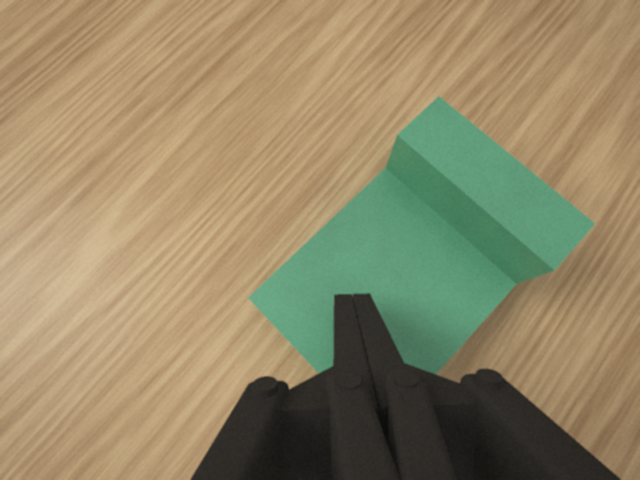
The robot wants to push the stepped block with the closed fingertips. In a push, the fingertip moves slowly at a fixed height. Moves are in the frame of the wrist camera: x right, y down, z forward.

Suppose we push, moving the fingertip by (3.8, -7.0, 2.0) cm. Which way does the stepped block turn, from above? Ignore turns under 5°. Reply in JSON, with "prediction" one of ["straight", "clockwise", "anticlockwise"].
{"prediction": "clockwise"}

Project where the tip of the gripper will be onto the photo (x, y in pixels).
(455, 107)

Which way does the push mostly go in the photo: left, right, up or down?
up

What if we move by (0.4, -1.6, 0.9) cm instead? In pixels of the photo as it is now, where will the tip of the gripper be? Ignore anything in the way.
(364, 265)
